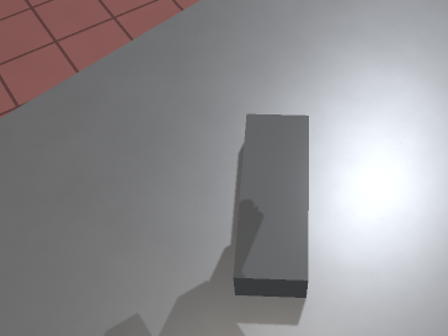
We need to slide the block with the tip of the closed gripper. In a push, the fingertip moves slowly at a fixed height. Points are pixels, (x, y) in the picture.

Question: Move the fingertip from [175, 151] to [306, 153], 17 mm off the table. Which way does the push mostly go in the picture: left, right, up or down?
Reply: right

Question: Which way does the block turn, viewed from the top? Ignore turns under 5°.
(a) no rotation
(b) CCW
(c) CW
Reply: c
